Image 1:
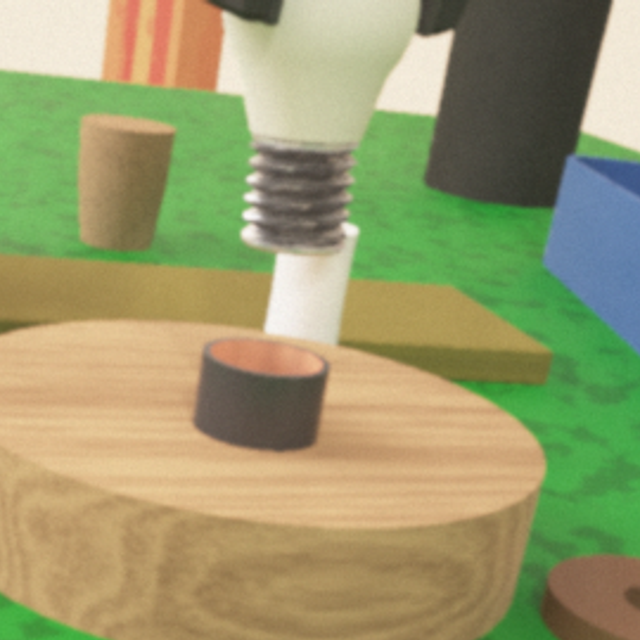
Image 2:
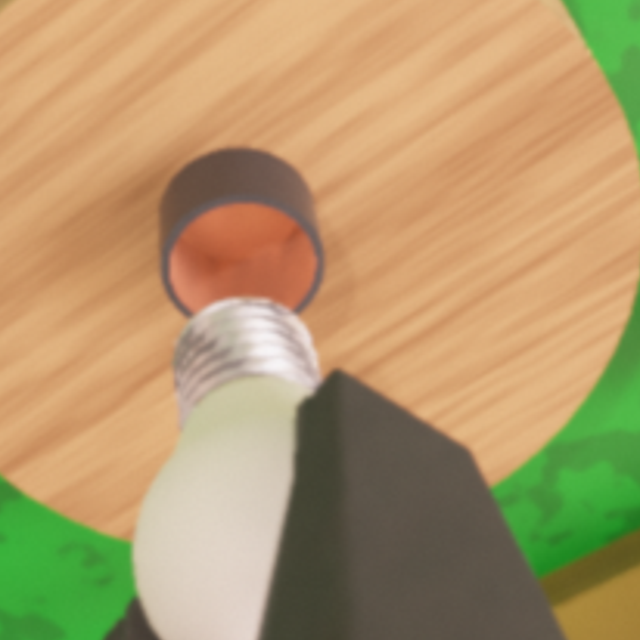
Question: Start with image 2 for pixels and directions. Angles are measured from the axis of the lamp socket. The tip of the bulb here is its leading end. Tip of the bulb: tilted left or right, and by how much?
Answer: Left by 3°
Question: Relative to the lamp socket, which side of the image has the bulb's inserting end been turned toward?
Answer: Left
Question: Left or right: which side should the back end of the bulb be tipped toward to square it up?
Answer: Left
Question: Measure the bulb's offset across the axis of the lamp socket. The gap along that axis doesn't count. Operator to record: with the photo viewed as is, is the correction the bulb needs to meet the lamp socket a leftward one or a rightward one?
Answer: Rightward
